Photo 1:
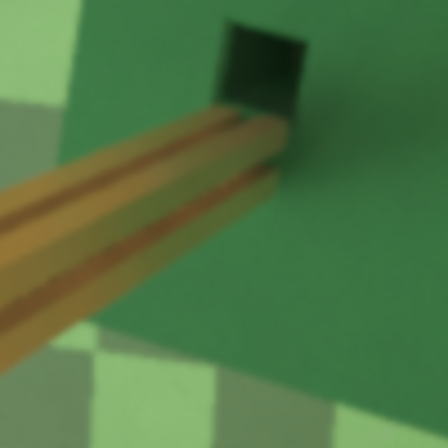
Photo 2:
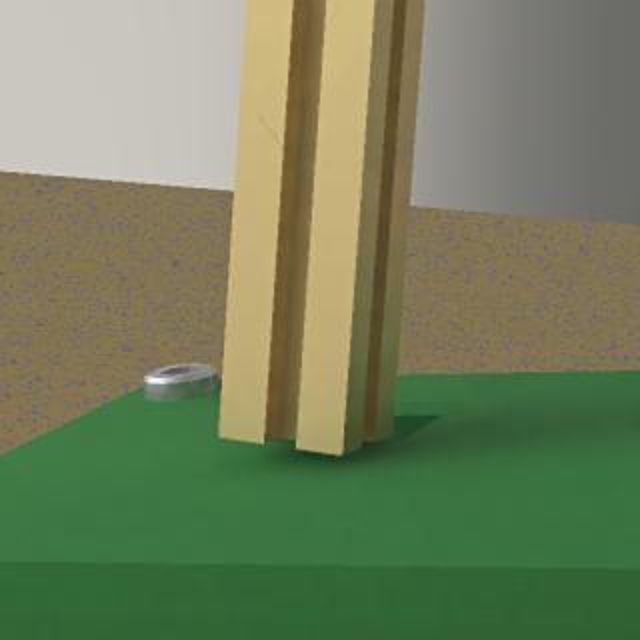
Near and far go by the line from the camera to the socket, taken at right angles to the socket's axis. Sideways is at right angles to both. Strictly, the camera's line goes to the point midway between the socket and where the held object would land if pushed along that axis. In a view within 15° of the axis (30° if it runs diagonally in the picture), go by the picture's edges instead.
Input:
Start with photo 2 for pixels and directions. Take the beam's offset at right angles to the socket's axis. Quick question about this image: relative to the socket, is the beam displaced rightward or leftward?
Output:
It's displaced leftward.
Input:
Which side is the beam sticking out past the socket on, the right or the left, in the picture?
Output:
left
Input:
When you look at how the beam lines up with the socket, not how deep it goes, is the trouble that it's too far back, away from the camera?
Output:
No
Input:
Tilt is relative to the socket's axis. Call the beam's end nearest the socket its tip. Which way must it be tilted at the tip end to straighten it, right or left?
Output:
right
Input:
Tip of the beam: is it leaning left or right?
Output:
Left.
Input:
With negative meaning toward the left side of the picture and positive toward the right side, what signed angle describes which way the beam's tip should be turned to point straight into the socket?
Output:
+10°
